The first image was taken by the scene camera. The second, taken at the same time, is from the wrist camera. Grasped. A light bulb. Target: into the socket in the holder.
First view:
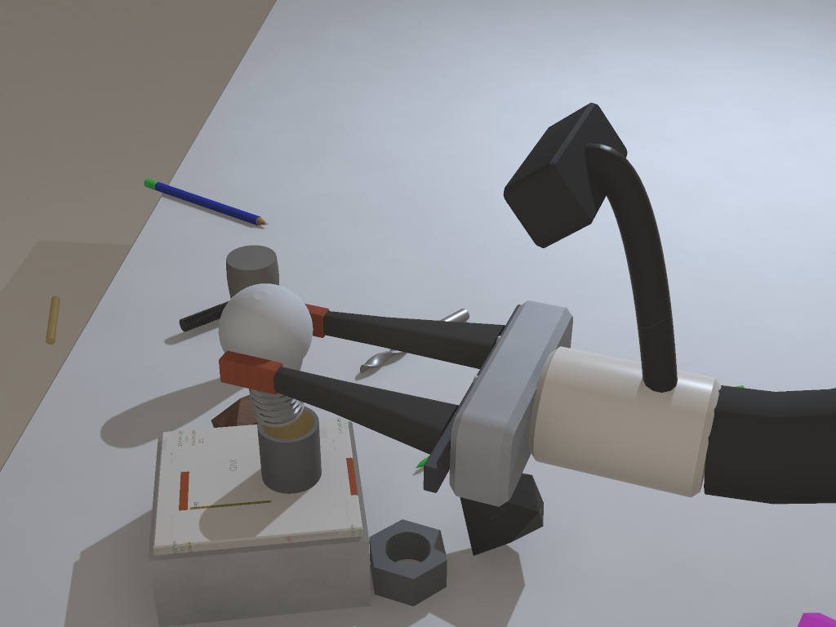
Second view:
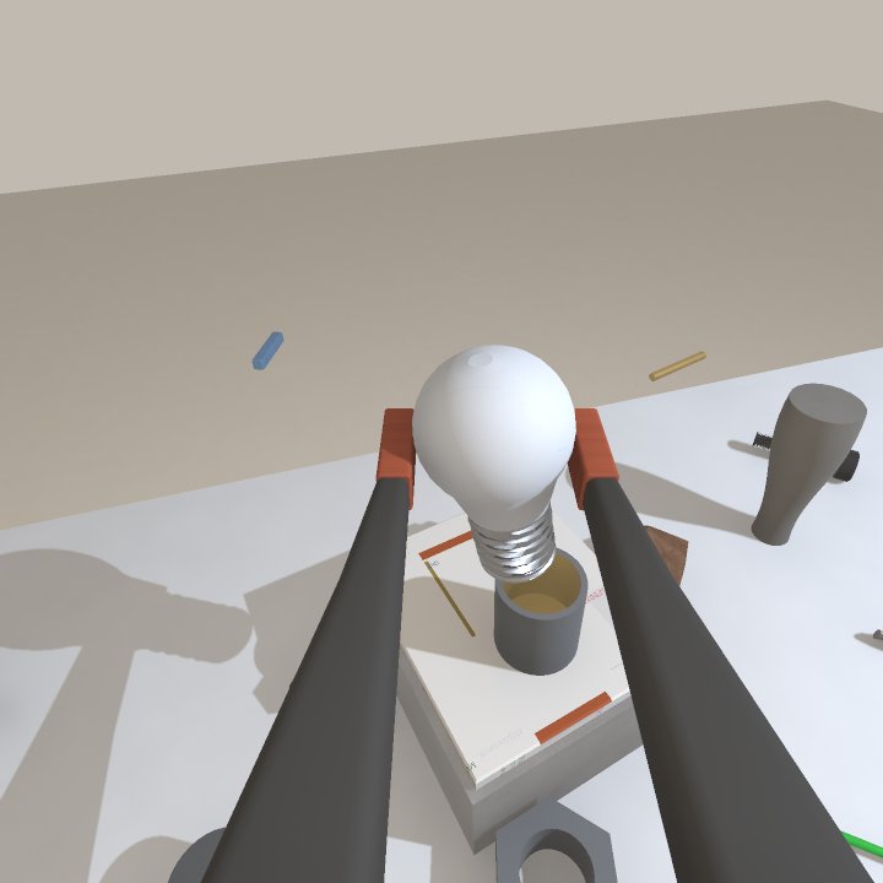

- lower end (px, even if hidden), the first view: (278, 409)
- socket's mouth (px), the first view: (288, 422)
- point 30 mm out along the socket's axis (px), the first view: (284, 375)
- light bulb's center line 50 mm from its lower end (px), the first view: (266, 336)
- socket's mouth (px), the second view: (541, 579)
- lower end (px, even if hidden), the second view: (517, 552)
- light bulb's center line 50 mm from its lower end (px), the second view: (495, 437)
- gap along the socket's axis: 14.8 mm
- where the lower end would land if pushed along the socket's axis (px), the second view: (515, 580)
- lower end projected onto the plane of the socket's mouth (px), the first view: (280, 432)

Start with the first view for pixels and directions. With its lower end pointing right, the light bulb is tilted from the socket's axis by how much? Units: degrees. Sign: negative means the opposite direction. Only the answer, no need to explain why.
3

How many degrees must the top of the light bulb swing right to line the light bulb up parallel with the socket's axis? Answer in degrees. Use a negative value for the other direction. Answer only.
3

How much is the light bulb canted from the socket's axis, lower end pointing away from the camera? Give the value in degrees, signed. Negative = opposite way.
8

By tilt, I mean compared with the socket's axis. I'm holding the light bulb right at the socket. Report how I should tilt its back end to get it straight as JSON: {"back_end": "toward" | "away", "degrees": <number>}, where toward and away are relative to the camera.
{"back_end": "away", "degrees": 8}

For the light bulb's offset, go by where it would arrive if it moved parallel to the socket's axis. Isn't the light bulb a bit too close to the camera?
Yes

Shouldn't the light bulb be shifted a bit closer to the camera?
No

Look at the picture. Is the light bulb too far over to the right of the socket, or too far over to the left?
left
